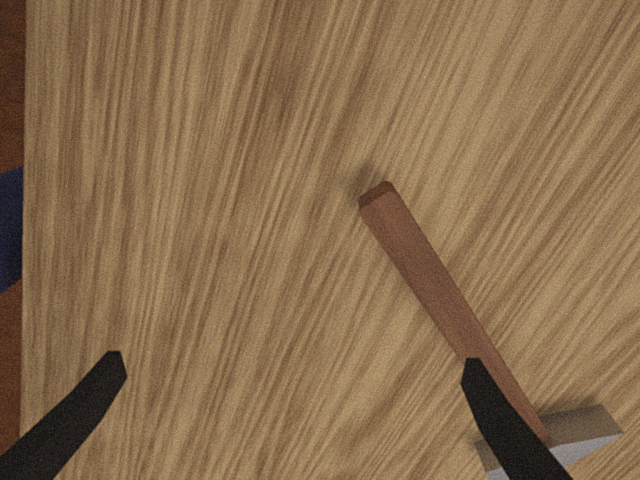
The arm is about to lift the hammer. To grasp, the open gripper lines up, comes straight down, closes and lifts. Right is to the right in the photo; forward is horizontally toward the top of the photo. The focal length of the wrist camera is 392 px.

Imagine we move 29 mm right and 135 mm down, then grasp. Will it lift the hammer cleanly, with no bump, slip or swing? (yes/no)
no

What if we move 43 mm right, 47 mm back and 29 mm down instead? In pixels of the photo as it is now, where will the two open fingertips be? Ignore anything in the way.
[277, 398] and [523, 403]

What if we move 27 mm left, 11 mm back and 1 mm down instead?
[52, 387] and [374, 393]

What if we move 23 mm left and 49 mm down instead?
[122, 280] and [372, 284]

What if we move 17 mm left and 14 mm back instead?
[82, 396] and [403, 402]
